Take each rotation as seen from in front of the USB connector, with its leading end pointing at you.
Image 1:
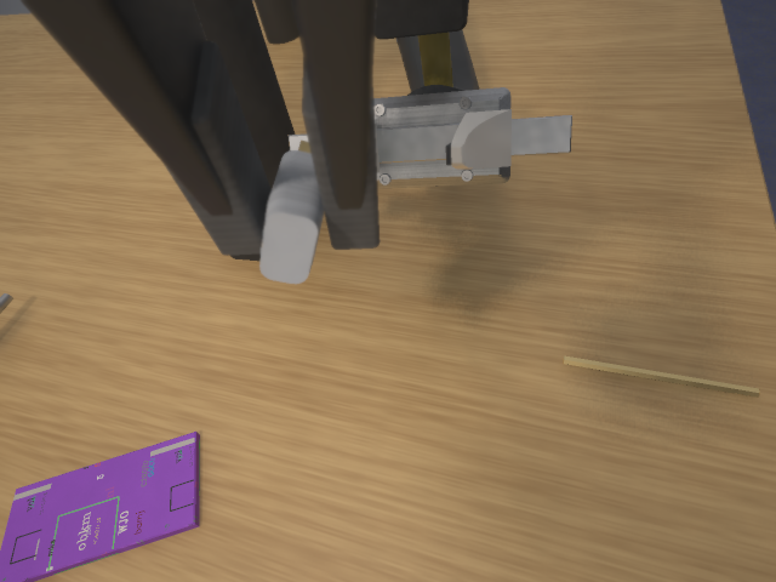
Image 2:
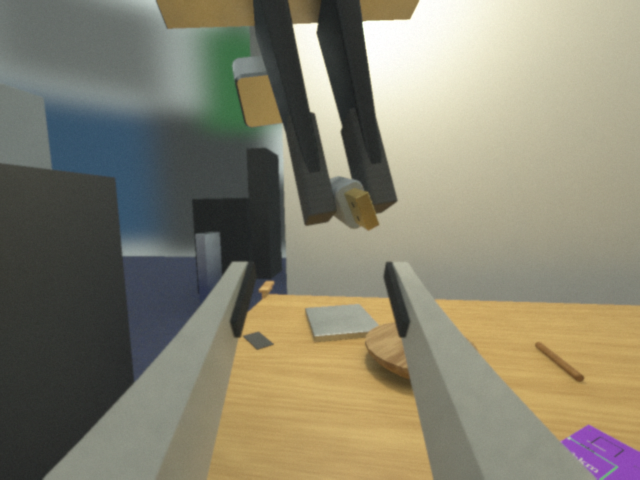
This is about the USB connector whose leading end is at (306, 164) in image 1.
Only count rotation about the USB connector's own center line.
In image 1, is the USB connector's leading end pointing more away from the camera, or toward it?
Away

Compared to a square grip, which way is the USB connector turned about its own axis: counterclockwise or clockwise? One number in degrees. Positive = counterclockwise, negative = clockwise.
17

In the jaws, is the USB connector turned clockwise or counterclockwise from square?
Counterclockwise

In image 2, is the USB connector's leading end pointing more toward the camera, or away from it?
Toward
